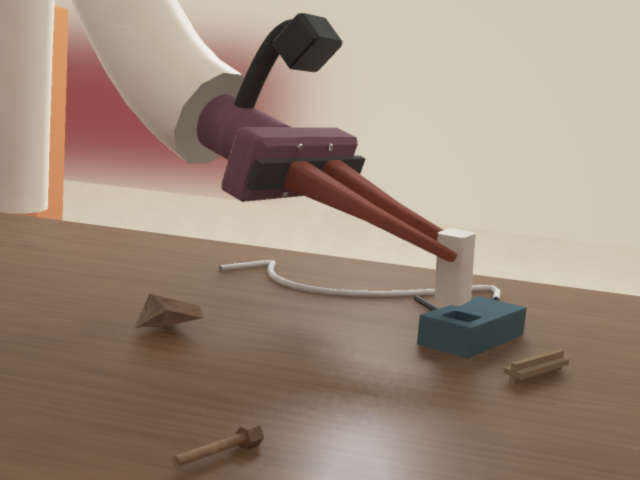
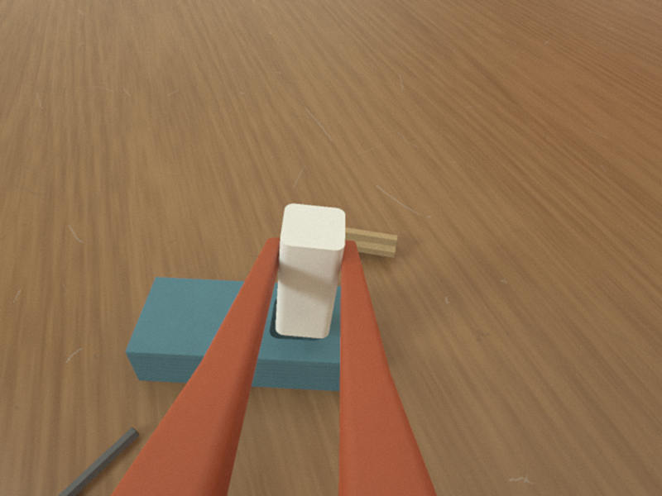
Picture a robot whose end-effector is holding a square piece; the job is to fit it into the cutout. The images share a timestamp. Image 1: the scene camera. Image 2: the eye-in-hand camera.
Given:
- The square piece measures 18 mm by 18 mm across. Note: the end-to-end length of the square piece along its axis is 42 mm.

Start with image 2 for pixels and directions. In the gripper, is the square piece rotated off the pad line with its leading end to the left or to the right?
Left
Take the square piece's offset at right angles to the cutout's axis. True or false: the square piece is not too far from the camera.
True
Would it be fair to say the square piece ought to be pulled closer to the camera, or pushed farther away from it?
pushed
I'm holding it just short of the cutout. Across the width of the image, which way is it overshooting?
To the right.
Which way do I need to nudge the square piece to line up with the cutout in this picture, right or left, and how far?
Left, 1.9 mm
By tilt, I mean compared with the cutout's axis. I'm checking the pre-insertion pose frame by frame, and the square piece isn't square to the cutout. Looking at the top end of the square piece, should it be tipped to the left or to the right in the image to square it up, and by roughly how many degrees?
To the left, about 5.1°
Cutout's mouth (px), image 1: [461, 316]
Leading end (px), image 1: [452, 299]
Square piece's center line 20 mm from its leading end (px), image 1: [454, 268]
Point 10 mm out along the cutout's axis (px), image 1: [463, 300]
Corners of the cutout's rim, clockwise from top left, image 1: [439, 315], [455, 310], [483, 317], [468, 322]
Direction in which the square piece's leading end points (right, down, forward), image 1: [-0.03, 0.97, 0.25]
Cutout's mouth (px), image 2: [298, 317]
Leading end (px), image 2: [303, 315]
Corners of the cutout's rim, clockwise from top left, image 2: [275, 295], [326, 298], [323, 341], [268, 338]
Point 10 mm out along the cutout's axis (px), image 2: [297, 300]
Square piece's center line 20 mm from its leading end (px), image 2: [308, 276]
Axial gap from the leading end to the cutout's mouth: 9.4 mm
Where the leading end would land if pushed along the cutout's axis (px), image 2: [304, 331]
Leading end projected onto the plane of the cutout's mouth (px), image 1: [450, 314]
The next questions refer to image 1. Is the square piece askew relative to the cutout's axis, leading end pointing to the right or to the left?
Right
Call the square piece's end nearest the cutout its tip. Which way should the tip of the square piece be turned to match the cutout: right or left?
Left
